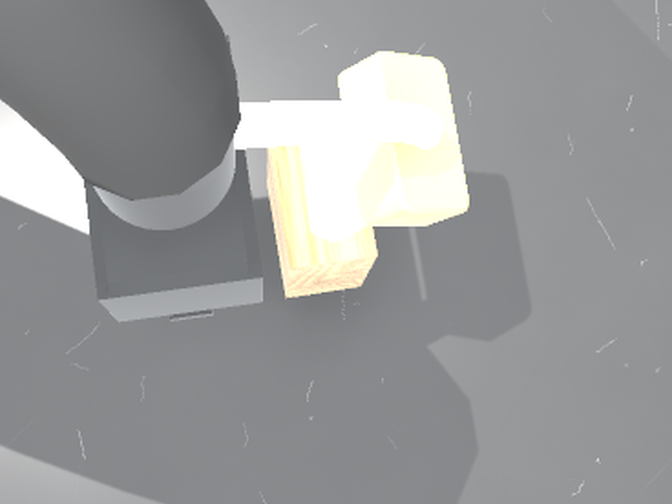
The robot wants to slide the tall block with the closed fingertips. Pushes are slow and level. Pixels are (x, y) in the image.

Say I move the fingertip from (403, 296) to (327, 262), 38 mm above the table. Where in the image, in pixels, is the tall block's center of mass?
(317, 215)

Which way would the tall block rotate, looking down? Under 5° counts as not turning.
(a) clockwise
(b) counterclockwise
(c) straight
a
